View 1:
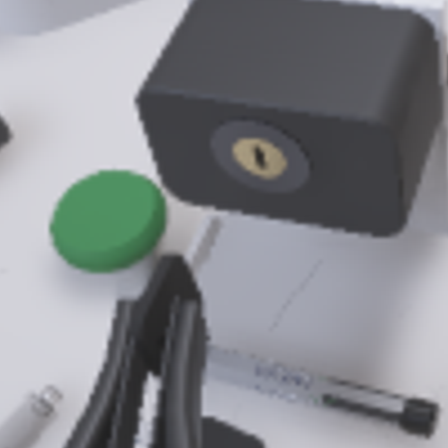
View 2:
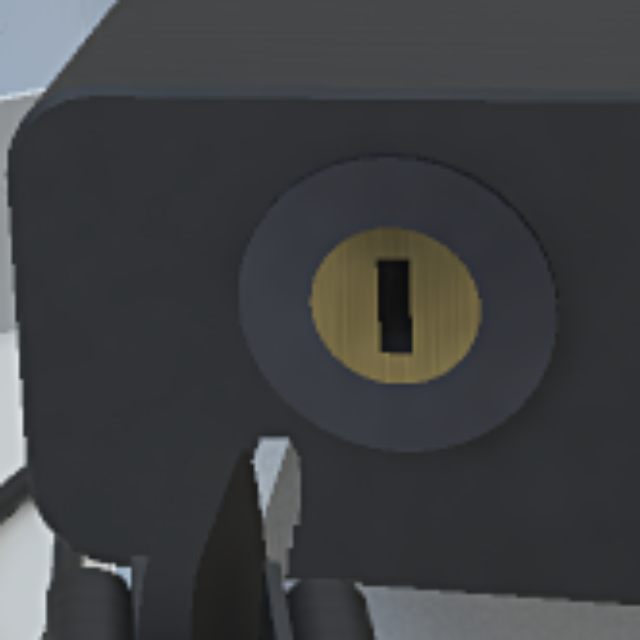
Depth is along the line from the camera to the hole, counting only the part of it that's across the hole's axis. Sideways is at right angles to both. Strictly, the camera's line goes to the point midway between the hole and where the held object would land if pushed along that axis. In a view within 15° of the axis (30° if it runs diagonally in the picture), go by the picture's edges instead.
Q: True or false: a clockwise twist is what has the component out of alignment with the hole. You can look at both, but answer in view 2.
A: False

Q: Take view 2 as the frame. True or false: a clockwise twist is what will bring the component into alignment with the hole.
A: True

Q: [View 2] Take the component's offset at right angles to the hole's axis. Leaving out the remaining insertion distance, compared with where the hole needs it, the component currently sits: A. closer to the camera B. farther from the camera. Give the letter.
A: B

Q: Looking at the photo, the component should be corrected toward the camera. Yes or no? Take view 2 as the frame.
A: Yes

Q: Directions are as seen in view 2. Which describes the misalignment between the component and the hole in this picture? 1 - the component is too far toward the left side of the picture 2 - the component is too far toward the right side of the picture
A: 1

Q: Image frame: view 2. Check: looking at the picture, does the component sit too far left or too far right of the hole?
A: Too far left

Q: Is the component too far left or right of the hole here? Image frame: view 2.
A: left

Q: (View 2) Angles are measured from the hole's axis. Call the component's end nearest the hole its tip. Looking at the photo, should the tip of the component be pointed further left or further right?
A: It should be pointed further left.

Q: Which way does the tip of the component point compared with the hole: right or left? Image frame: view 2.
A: Right

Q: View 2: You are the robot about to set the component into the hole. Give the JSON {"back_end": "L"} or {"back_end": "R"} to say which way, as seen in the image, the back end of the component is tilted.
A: {"back_end": "L"}

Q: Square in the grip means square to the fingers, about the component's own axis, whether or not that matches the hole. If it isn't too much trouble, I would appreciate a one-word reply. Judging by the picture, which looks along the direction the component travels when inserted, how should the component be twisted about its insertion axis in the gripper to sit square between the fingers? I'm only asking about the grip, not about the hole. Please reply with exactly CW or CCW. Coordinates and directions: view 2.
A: CW

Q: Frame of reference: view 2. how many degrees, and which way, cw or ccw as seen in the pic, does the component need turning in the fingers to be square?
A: 9° cw
